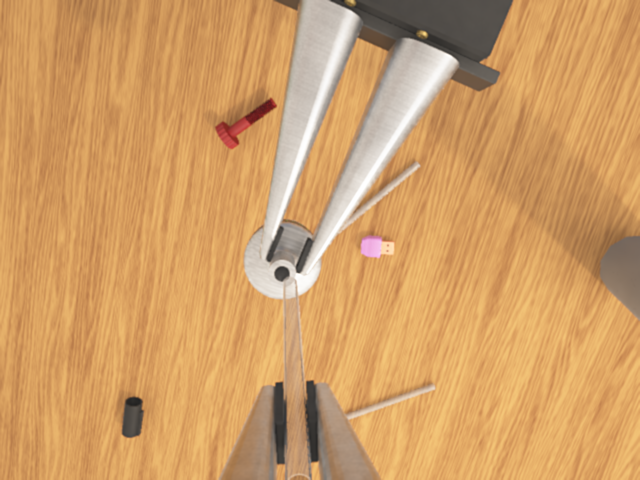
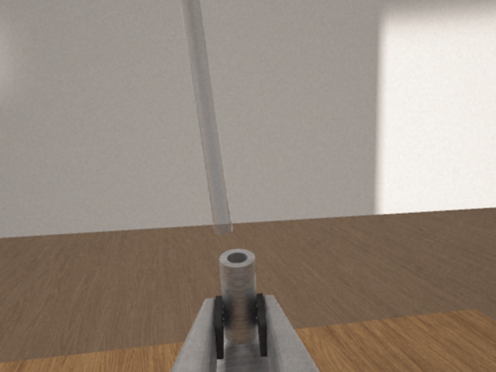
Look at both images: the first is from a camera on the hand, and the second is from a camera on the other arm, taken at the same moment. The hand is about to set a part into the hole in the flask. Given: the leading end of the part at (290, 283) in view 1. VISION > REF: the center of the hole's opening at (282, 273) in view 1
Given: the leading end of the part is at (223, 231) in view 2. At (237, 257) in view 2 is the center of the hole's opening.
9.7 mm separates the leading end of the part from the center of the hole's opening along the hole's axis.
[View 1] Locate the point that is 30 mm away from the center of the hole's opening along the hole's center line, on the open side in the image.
(281, 287)

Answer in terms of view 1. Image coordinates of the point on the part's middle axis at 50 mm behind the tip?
(292, 340)

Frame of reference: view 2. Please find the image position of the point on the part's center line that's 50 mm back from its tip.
(201, 77)

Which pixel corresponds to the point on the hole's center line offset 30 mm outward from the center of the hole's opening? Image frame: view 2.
(233, 174)

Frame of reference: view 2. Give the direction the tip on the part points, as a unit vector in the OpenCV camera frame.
[0.13, 0.97, 0.18]

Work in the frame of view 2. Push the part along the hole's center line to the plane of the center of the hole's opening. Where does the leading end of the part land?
(225, 257)

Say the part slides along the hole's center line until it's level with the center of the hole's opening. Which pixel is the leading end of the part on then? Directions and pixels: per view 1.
(290, 279)

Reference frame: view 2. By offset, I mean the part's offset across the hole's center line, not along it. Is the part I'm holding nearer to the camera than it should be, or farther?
It's farther than it should be.

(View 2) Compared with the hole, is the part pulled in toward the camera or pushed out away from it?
Pushed out

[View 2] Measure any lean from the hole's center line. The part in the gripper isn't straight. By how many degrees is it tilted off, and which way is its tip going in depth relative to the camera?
11°, tip toward the camera
